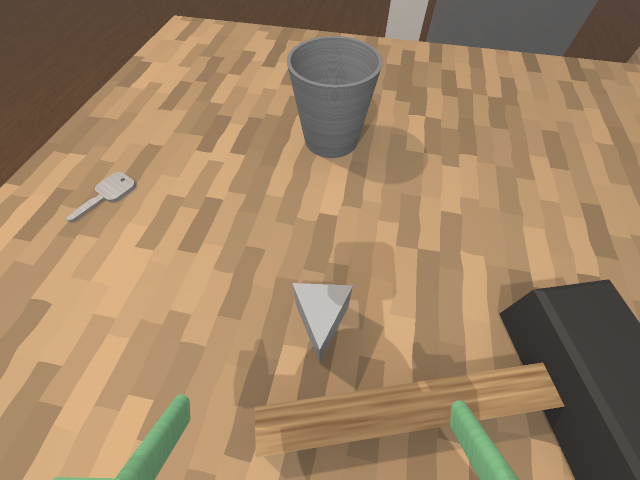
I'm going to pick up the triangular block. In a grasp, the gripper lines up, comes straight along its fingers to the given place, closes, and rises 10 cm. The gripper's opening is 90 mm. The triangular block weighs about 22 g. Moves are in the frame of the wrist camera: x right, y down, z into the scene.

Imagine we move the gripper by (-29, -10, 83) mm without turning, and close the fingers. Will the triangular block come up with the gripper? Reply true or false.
true

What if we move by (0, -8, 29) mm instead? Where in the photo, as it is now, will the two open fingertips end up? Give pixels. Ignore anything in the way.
(218, 355) and (422, 359)
